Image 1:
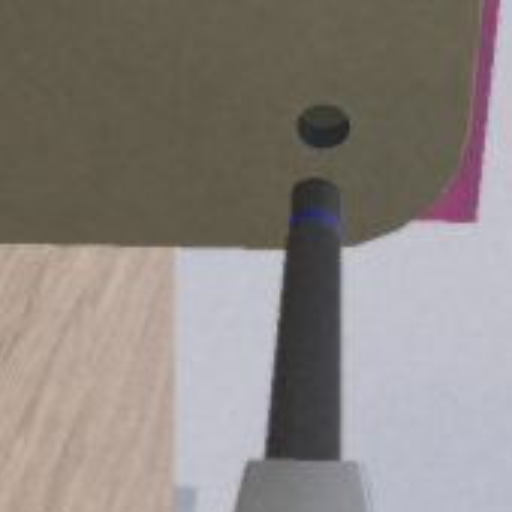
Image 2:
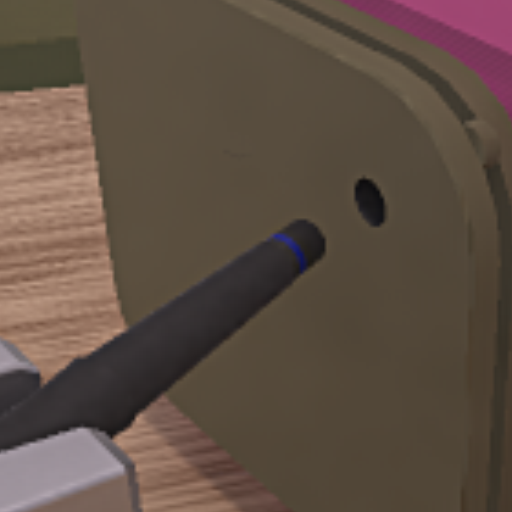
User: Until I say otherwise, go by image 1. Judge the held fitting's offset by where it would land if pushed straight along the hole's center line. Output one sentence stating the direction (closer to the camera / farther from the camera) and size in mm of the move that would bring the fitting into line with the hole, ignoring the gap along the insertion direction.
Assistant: Move it 1.3 mm closer to the camera.
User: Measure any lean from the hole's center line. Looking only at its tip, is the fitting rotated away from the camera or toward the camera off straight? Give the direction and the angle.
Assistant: Toward the camera, 18°
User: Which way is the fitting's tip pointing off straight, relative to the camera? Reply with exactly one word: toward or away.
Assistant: toward
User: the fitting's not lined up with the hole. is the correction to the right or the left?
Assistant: to the right
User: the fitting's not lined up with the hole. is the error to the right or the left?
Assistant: to the left
